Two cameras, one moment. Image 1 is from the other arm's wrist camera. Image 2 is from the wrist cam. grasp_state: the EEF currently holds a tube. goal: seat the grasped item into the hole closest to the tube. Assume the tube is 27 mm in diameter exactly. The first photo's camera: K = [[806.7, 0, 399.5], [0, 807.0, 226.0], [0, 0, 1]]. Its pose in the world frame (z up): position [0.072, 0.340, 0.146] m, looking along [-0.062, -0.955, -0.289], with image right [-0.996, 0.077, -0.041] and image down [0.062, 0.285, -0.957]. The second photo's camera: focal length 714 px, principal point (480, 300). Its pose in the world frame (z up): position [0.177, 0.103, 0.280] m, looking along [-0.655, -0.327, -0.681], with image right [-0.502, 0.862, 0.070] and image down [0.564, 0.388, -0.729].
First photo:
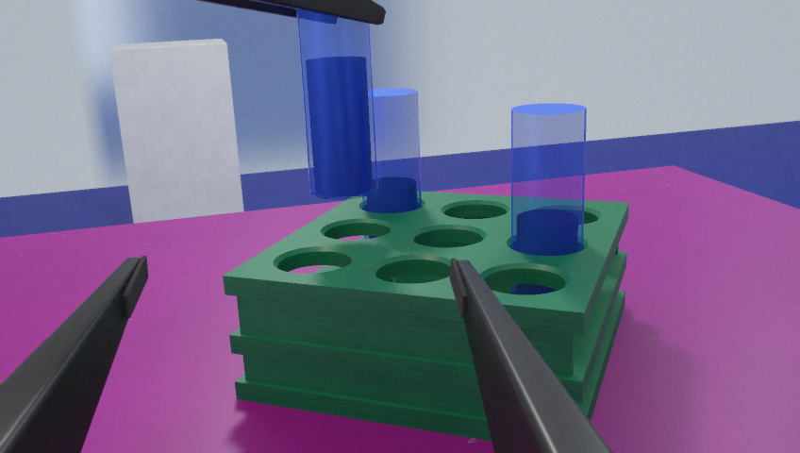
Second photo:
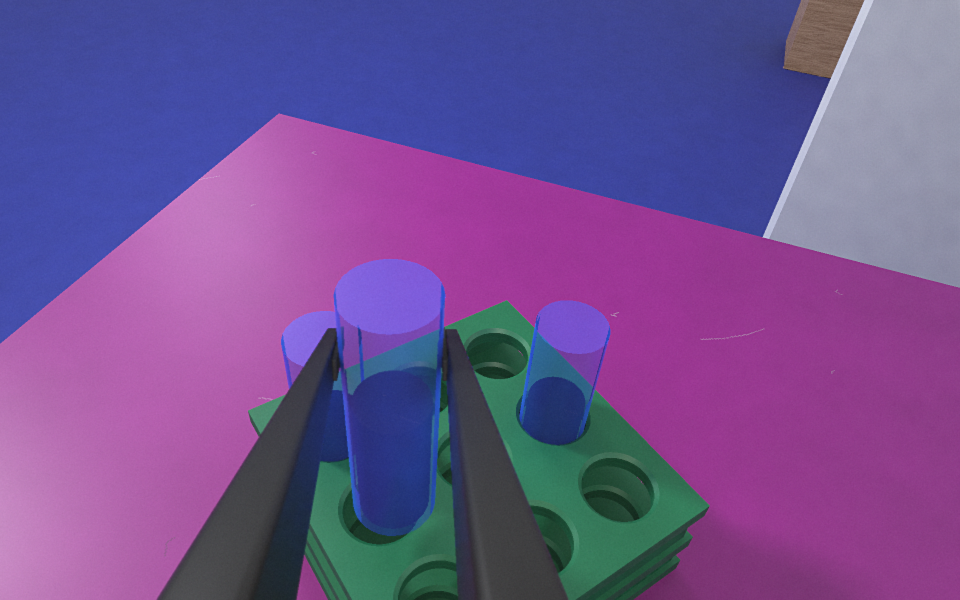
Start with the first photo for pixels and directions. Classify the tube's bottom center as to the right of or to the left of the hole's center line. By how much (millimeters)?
4 mm left
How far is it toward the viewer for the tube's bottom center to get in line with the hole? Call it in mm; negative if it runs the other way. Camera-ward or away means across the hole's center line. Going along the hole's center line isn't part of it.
-9
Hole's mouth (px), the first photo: (357, 228)
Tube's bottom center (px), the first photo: (344, 191)
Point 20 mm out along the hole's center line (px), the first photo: (354, 182)
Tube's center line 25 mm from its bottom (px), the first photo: (340, 129)
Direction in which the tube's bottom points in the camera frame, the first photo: [0.04, 0.96, 0.29]
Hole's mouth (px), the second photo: (381, 506)
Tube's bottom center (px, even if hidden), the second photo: (394, 499)
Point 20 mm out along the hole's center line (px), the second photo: (380, 474)
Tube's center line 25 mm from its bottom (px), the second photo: (393, 456)
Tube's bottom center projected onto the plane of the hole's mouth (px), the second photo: (395, 528)
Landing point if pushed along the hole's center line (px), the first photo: (347, 235)
